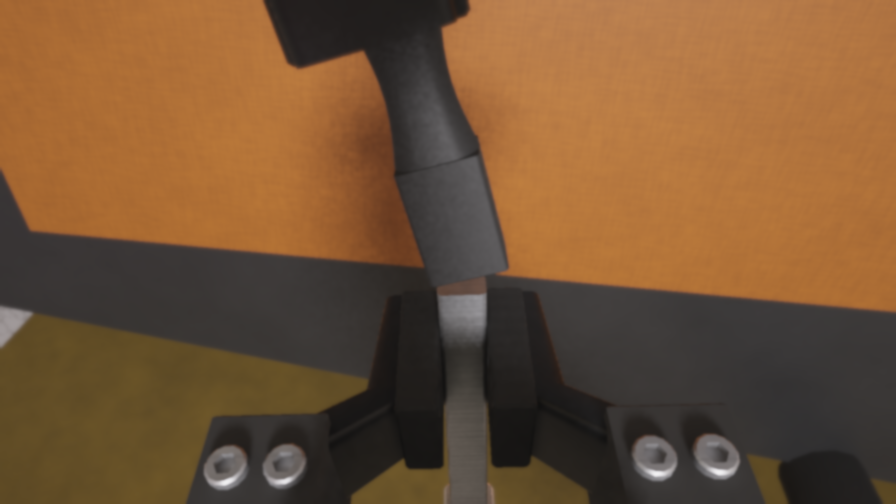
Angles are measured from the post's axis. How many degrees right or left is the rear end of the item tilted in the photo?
13.1° left.

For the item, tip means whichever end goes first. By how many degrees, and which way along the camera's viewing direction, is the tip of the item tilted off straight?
5.6° toward the camera

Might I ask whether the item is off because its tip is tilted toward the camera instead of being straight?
Yes

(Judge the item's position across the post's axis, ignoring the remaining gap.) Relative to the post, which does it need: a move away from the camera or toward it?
away

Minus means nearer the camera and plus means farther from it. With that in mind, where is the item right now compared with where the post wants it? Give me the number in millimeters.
-3.3 mm

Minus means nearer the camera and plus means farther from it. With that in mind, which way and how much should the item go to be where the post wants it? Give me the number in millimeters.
+3.3 mm

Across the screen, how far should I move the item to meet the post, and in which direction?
1.3 mm to the left
